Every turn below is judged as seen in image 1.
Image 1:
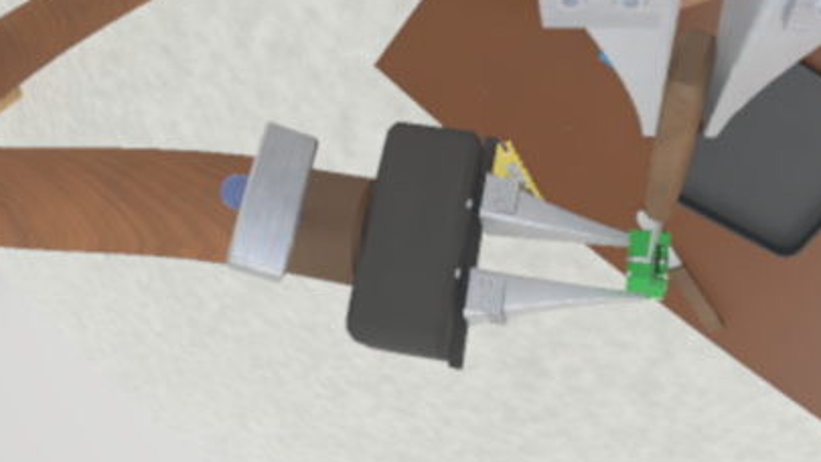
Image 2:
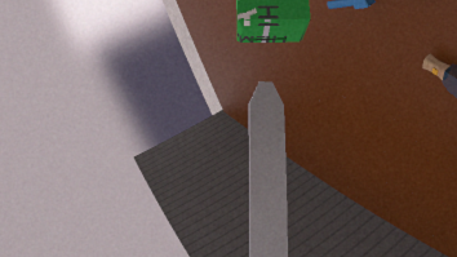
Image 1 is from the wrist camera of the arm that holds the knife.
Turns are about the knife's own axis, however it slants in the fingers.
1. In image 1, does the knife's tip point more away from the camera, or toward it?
Away
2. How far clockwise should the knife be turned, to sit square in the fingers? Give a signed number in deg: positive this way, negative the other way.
-21
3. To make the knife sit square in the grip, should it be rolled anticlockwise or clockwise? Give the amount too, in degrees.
Anticlockwise, 21°
